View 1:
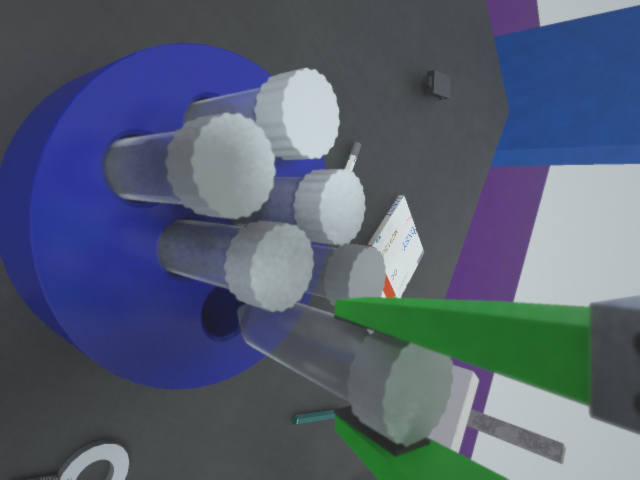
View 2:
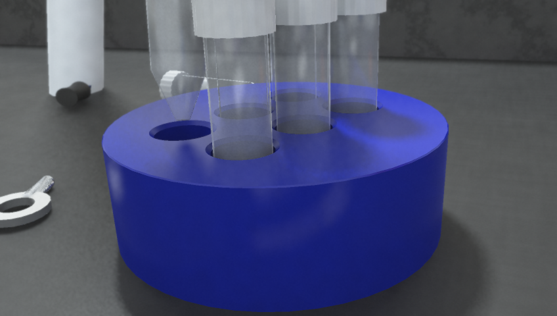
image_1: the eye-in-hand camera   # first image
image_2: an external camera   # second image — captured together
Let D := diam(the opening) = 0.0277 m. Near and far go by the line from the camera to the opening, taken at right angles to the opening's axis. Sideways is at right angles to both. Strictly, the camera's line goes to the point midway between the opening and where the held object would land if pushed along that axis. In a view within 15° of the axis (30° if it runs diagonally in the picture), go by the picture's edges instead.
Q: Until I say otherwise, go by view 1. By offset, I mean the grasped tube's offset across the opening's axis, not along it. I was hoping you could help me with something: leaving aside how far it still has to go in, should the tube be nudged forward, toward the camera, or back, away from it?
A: forward
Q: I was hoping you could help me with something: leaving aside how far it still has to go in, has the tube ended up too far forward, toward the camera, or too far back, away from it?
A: back
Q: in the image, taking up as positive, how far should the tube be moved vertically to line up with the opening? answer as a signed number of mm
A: -2.2 mm
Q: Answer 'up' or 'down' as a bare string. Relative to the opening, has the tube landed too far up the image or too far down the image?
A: up
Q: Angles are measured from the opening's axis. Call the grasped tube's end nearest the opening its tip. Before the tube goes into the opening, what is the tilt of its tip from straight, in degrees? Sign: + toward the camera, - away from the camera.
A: -12°
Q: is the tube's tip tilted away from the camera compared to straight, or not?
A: yes
